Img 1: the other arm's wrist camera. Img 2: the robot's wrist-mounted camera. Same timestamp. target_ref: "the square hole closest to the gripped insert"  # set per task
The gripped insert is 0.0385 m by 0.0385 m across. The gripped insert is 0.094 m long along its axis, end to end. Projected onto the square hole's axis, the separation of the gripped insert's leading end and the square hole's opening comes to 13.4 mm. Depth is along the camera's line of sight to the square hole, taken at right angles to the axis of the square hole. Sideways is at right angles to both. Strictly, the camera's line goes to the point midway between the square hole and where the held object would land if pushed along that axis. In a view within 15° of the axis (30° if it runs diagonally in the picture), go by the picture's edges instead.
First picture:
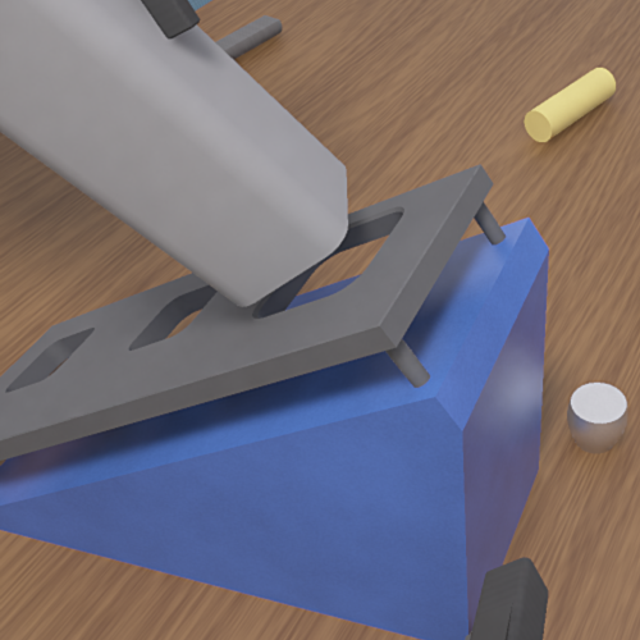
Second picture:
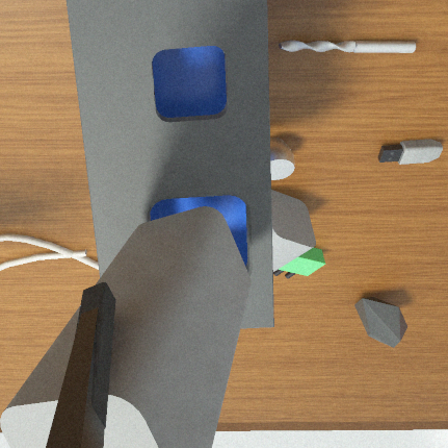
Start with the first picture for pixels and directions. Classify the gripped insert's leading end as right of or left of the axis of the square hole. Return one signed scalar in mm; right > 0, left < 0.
-3
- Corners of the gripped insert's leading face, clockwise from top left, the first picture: [241, 224], [345, 155], [348, 242], [233, 316]
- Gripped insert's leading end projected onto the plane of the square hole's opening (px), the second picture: [189, 243]
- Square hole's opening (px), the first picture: [329, 261]
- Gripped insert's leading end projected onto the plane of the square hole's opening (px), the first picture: [321, 270]
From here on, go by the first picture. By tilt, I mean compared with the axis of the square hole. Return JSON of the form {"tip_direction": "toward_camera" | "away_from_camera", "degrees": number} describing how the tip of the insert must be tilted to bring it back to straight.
{"tip_direction": "toward_camera", "degrees": 12}
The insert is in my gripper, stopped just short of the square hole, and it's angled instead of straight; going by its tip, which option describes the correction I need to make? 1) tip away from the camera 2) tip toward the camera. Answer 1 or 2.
2
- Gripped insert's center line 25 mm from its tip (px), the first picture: [220, 173]
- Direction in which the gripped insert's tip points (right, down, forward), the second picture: [0.32, -0.30, 0.90]
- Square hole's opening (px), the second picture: [200, 243]
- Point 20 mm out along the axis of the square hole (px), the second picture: [203, 268]
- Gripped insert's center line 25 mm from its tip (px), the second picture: [173, 296]
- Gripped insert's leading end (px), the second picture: [190, 259]
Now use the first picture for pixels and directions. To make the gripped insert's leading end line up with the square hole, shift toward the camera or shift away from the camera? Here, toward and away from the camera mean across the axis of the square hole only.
Away
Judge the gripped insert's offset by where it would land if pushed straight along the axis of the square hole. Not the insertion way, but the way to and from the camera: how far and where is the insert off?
3 mm too close to the camera
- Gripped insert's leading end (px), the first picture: [291, 233]
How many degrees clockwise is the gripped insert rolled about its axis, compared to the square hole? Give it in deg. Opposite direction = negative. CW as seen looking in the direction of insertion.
-20
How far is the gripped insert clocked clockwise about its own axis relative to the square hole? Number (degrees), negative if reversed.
-20
